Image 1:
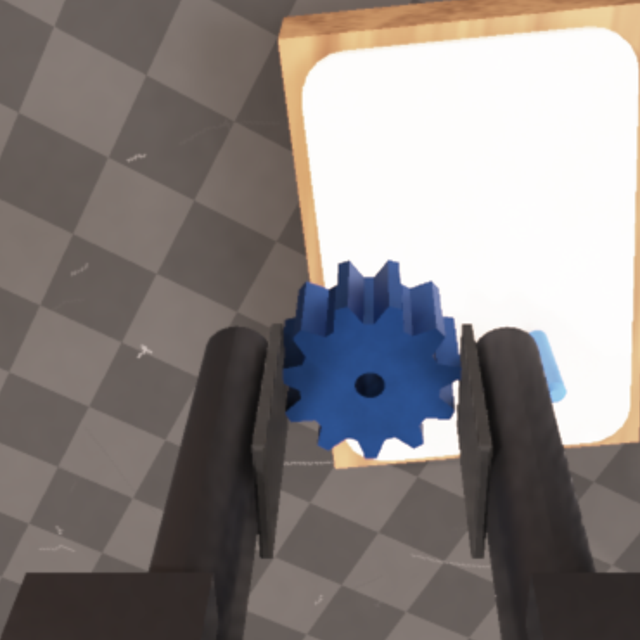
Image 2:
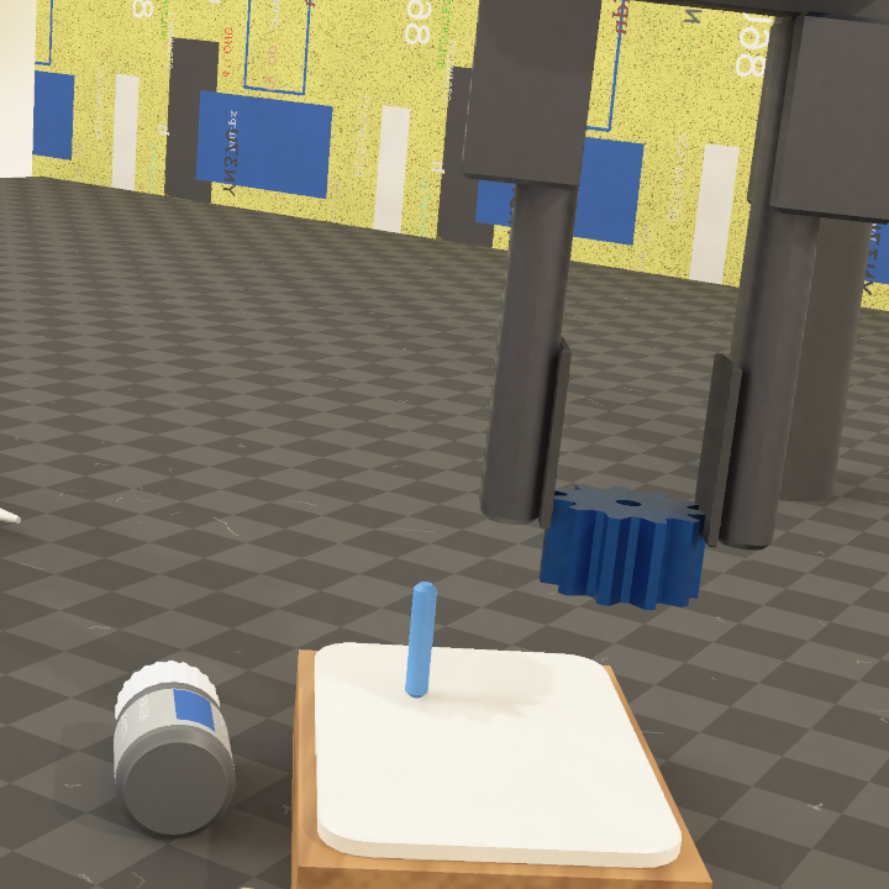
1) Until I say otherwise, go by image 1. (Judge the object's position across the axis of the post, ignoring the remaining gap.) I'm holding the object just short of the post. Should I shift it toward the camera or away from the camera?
I should shift it away from the camera.

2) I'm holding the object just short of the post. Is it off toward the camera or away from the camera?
It's off toward the camera.

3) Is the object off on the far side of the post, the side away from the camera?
No

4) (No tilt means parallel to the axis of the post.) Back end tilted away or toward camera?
away

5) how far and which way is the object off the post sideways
33 mm left

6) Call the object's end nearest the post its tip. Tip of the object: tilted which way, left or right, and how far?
2° to the right

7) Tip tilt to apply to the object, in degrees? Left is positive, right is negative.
+2°
